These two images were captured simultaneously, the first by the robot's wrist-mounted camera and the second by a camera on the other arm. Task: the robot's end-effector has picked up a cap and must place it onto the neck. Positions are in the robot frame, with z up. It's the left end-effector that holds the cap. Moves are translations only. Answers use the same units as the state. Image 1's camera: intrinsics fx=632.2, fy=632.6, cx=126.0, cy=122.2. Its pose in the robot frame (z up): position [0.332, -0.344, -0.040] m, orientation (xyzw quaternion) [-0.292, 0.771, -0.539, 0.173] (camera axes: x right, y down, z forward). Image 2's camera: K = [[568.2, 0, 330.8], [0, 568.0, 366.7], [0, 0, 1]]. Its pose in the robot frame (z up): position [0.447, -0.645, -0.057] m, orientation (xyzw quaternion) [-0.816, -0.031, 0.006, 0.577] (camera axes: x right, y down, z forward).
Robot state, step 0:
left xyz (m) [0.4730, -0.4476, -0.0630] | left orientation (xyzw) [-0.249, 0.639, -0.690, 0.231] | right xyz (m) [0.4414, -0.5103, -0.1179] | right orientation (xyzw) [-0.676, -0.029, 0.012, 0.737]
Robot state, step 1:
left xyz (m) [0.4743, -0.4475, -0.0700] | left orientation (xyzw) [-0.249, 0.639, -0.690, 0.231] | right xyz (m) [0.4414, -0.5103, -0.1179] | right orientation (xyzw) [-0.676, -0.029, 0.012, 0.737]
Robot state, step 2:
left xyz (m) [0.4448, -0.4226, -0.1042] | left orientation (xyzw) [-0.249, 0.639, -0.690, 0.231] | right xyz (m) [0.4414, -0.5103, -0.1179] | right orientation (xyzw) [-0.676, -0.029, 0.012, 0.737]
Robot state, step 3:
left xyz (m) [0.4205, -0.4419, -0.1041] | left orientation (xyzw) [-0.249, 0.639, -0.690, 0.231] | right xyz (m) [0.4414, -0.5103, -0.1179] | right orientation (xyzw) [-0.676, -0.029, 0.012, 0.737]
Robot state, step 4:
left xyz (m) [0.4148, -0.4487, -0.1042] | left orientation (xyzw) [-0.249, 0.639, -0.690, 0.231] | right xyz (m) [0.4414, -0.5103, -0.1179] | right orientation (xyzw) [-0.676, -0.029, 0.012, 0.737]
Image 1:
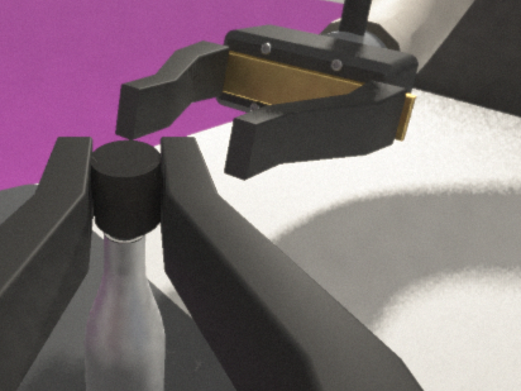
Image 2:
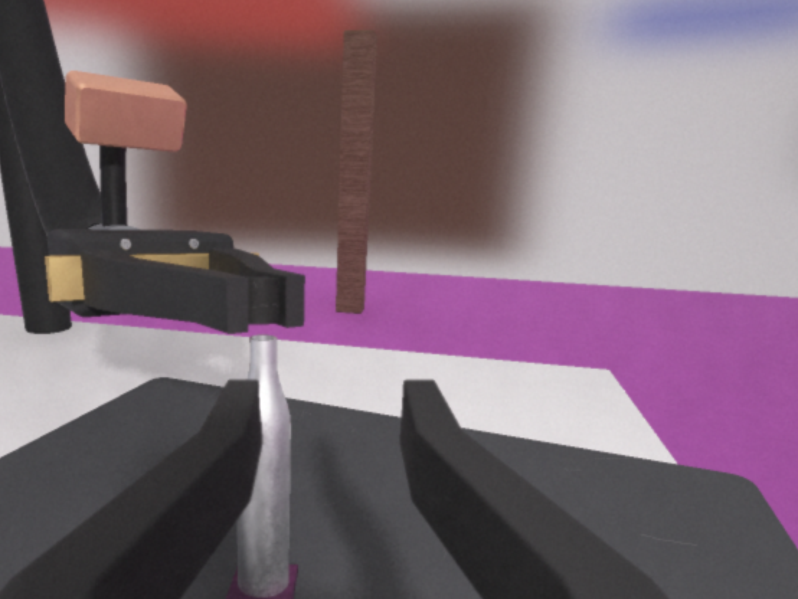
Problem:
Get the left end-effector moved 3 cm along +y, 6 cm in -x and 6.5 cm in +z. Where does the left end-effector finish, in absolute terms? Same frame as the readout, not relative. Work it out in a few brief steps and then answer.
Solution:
Now at [0.4148, -0.4487, -0.1042]
Move by [-0.0600, 0.0300, 0.0650]
x: 0.4148 - 0.0600 = 0.3548
y: -0.4487 + 0.0300 = -0.4187
z: -0.1042 + 0.0650 = -0.0392
=> [0.3548, -0.4187, -0.0392]

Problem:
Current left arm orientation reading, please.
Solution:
[-0.249, 0.639, -0.690, 0.231]
